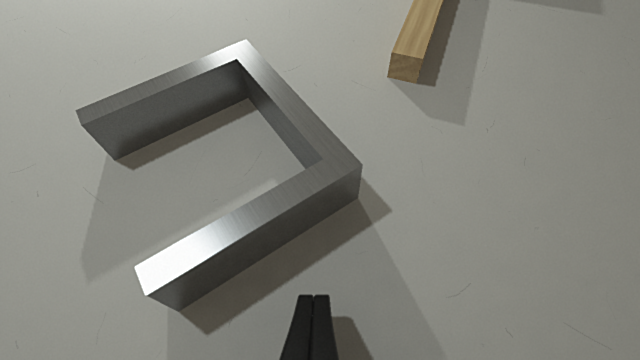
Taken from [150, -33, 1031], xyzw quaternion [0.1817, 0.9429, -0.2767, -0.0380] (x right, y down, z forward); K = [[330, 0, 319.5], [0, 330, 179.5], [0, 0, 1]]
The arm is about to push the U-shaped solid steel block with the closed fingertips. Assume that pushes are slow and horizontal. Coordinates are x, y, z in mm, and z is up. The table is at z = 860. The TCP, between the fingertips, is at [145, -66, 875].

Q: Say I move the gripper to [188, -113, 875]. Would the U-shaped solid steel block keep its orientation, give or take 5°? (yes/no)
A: no
